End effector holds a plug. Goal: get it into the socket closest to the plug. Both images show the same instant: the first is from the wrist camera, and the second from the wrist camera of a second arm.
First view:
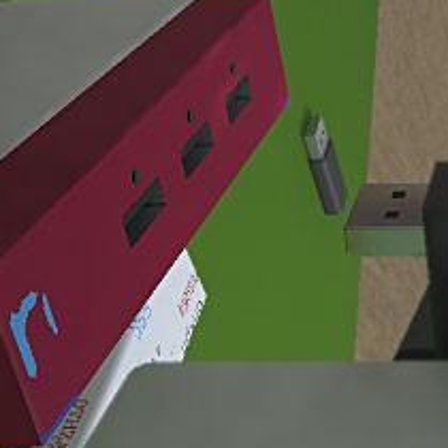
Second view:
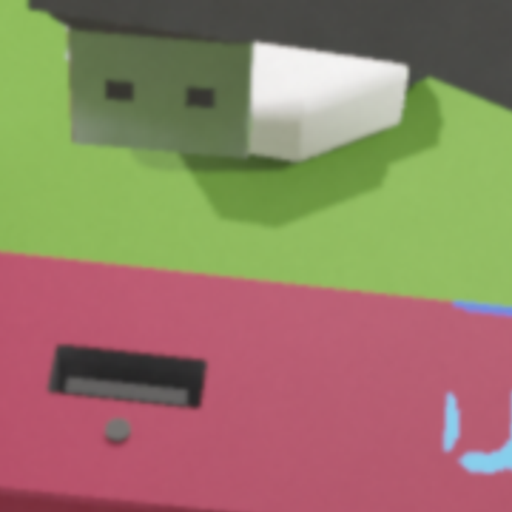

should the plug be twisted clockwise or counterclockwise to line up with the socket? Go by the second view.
clockwise
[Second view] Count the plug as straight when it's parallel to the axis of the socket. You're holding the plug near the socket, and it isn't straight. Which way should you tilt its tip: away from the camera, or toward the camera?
away
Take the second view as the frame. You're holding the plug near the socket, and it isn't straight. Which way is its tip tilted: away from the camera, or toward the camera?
toward
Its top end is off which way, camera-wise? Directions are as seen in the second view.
Away from the camera.
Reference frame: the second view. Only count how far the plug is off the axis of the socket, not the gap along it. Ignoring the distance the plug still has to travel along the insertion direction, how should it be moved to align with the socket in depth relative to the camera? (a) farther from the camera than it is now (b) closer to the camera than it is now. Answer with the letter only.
b
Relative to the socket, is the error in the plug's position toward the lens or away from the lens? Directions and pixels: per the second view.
Away from the lens
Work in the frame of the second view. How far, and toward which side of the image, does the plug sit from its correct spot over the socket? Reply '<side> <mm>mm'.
right 2.8mm
